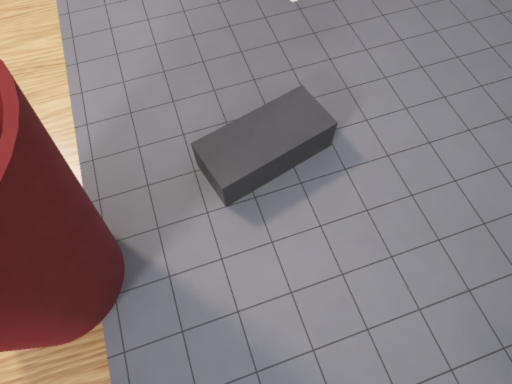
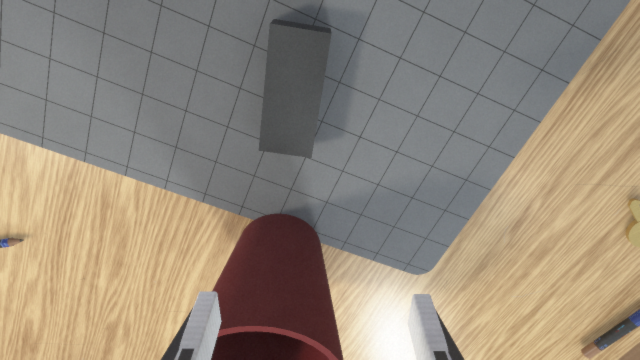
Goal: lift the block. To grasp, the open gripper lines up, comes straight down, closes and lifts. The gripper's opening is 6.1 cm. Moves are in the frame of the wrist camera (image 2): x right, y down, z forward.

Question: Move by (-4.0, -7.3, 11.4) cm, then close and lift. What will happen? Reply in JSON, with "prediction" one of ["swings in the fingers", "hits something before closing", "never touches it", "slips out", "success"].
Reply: {"prediction": "hits something before closing"}

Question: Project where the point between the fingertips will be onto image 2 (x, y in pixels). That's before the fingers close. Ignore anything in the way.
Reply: (252, 127)

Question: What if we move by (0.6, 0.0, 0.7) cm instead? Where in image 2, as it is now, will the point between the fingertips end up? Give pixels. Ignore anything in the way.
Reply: (333, 301)

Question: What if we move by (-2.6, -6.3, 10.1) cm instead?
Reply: (273, 142)
